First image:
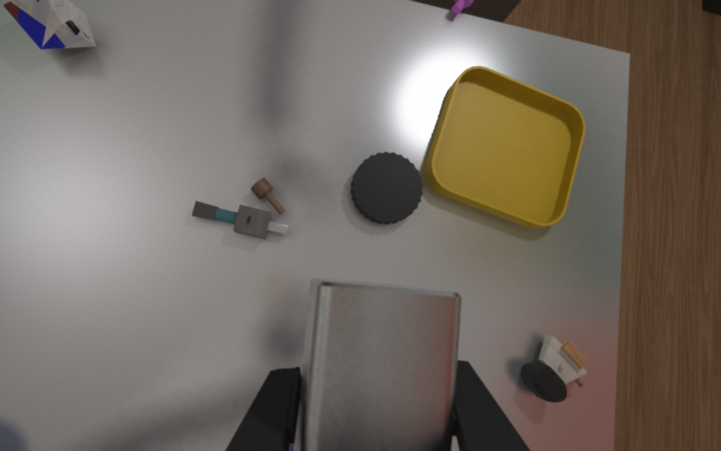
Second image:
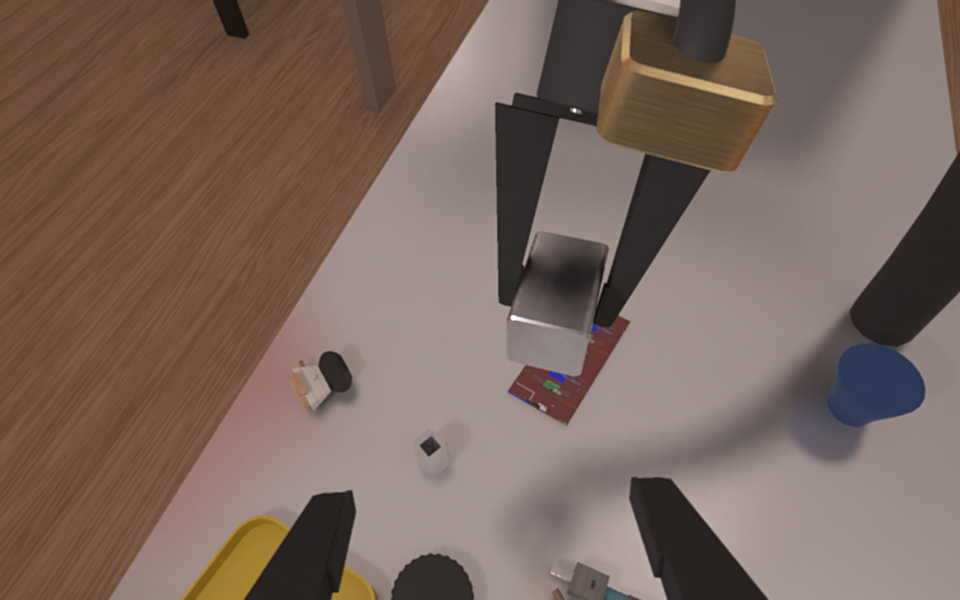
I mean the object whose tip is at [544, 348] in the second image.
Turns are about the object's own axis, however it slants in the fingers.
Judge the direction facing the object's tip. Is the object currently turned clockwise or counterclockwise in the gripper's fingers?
counterclockwise
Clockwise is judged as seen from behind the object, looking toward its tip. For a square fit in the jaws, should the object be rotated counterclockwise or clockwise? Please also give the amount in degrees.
counterclockwise, 10°
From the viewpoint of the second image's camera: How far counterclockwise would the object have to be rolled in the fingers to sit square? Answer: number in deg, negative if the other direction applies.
-10
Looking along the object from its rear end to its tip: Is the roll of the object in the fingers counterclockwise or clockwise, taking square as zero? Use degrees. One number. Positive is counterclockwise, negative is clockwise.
-10
